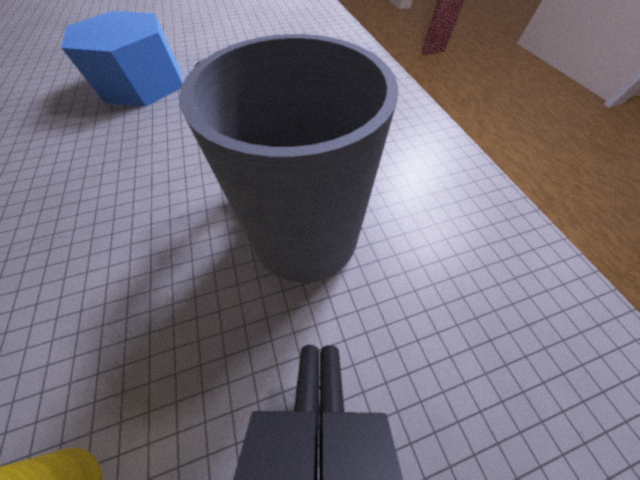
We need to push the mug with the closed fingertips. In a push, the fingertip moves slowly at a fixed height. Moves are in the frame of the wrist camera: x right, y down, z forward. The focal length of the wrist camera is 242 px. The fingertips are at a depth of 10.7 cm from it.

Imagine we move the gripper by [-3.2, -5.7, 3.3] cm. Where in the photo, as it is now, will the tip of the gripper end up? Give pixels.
[264, 235]

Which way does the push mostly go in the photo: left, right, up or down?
up

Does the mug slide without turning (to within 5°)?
No.
